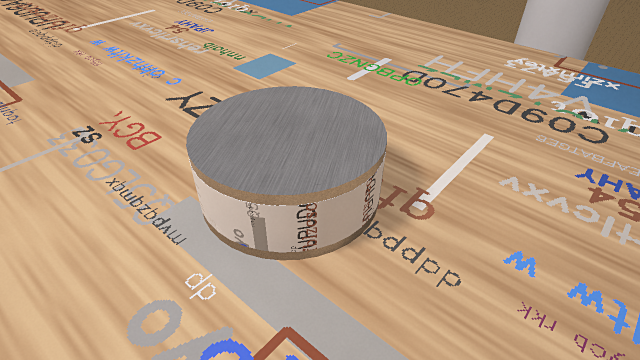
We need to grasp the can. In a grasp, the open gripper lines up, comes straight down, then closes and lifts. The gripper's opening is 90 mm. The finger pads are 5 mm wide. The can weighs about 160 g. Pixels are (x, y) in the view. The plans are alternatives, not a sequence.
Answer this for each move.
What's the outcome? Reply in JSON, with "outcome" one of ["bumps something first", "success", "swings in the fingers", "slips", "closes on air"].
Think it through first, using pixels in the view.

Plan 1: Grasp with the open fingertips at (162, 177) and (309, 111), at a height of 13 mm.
Way in: clear.
The fingers overlap it by 22 mm from their tips.
They meet a corner or a slope.
That's too steep for friction to hold.
Answer: {"outcome": "slips"}

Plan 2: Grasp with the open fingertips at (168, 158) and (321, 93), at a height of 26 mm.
Way in: clear.
The fingers overlap it by 9 mm from their tips.
They meet a corner or a slope.
That's too steep for friction to hold.
Answer: {"outcome": "slips"}
